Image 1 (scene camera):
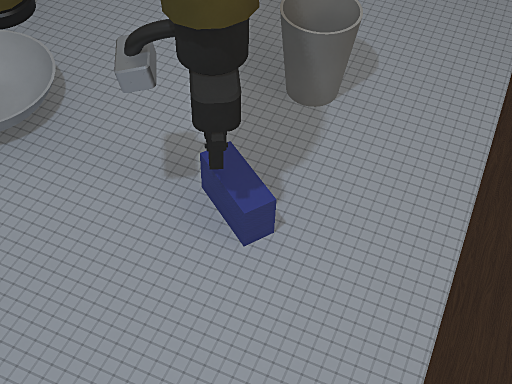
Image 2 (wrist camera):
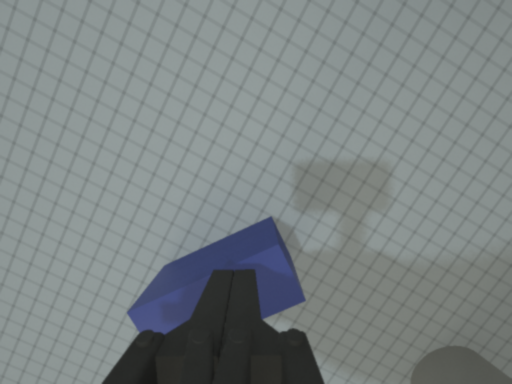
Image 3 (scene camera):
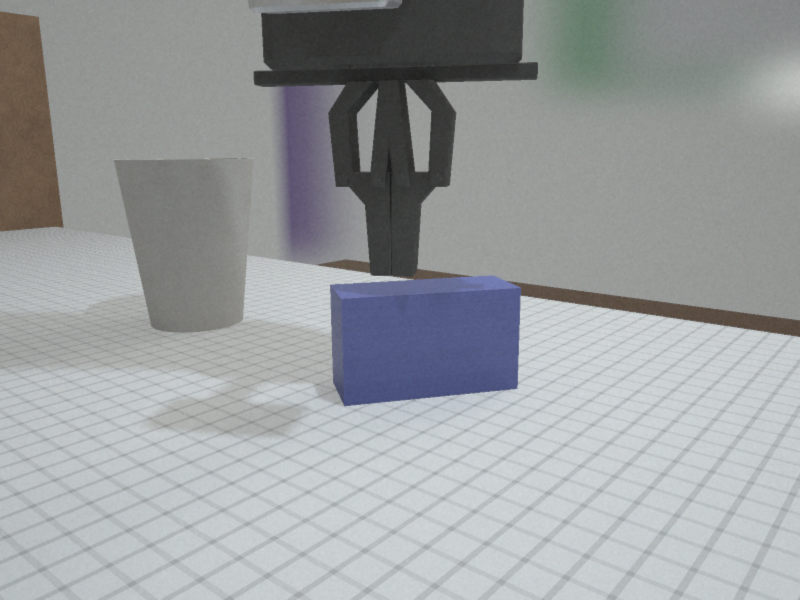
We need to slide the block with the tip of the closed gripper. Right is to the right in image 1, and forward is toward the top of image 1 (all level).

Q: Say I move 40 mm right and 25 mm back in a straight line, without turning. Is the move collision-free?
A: Yes.
